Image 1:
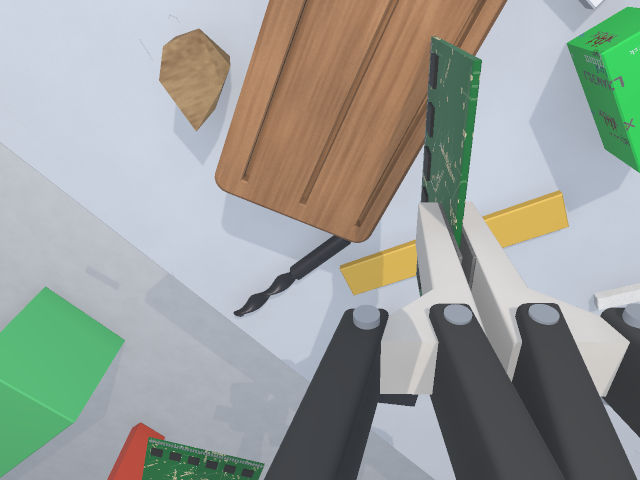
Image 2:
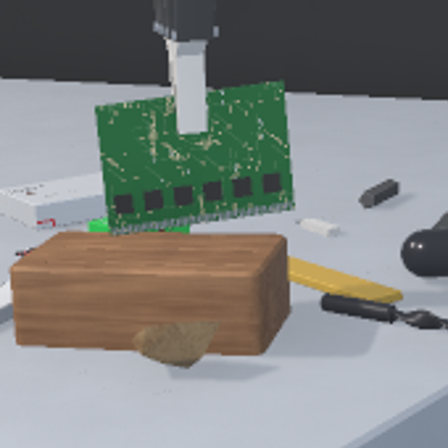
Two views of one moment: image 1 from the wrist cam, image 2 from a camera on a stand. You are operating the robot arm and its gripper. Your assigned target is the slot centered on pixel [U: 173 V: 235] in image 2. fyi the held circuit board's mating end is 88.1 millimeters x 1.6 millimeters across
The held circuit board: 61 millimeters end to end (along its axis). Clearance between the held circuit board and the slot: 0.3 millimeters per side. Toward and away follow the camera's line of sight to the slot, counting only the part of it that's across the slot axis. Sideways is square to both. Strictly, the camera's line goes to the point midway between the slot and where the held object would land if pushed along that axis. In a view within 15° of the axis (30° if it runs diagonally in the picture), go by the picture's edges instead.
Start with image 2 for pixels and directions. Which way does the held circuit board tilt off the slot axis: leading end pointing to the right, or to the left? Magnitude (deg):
Right, 2°

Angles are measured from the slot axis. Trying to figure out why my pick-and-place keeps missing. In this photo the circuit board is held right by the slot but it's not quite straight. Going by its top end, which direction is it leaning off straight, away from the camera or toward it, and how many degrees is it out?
Toward the camera, 2°

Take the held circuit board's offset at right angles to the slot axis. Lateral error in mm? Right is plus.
14.2 mm

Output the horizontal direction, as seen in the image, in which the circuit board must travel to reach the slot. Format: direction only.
left

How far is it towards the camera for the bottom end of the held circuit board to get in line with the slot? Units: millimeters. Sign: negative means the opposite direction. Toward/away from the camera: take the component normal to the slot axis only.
7.1

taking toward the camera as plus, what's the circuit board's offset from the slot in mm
-7.1 mm

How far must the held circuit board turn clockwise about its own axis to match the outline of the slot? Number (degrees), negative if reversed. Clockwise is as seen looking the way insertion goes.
26
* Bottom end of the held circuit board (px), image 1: [424, 171]
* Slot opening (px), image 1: [413, 127]
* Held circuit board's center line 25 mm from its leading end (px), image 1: [434, 199]
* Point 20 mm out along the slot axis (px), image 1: [421, 146]
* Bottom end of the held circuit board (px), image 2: [202, 222]
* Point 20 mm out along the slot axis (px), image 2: [170, 192]
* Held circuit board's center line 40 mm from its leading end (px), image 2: [194, 139]
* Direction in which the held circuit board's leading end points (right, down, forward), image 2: [0.12, 0.98, 0.18]
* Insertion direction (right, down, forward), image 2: [0.07, 0.99, 0.14]
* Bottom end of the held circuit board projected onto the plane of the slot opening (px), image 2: [203, 229]
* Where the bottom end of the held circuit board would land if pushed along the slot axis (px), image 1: [423, 167]

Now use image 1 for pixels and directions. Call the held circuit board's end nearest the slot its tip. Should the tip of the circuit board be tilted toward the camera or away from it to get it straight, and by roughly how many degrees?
Toward the camera, 3°

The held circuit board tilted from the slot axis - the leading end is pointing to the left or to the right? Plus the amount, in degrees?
Right, 1°

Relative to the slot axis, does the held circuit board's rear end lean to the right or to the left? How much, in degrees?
Left, 1°

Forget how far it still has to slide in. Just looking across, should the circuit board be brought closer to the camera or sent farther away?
closer
